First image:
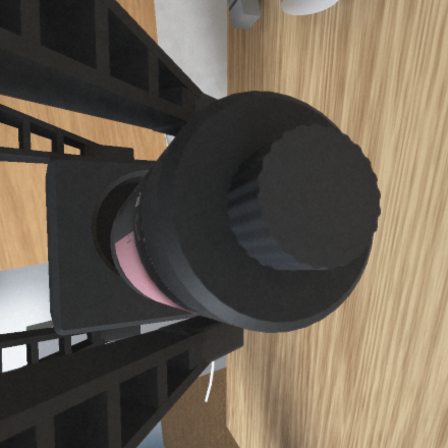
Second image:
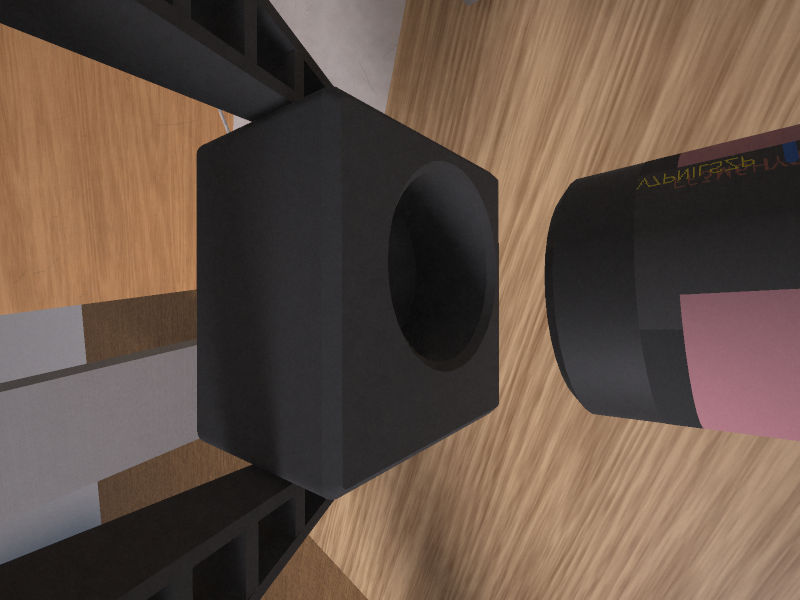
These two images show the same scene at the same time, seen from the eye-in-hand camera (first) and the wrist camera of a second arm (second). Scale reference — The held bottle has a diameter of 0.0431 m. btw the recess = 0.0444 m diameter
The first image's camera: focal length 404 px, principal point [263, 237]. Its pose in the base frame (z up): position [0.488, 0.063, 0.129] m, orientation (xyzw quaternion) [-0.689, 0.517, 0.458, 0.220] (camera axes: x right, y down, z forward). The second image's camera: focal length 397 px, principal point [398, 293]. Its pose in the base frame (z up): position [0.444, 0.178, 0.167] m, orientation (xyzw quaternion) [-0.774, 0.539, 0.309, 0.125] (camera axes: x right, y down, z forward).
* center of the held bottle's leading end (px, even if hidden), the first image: [173, 242]
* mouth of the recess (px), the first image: [153, 227]
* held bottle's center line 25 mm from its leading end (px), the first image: [192, 236]
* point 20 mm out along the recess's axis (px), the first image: [166, 225]
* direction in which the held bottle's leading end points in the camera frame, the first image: [-0.43, 0.08, 0.90]
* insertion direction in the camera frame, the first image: [-0.50, 0.02, 0.87]
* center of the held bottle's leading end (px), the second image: [585, 295]
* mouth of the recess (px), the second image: [453, 267]
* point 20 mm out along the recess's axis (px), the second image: [539, 263]
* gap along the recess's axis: 28.8 mm
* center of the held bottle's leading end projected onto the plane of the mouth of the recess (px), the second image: [452, 295]
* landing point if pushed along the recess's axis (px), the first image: [153, 242]
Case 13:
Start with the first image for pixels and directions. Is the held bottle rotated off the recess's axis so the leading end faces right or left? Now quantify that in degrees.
4° right
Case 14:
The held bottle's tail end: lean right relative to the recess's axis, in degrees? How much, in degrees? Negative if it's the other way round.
-4
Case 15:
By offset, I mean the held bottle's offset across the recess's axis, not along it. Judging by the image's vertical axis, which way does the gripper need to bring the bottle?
Up
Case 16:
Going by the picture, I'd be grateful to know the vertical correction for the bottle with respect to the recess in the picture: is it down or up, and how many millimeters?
Up, 6.5 mm
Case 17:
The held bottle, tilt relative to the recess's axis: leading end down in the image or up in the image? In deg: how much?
3° down
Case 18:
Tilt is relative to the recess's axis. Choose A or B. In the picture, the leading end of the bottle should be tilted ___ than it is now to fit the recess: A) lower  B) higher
B
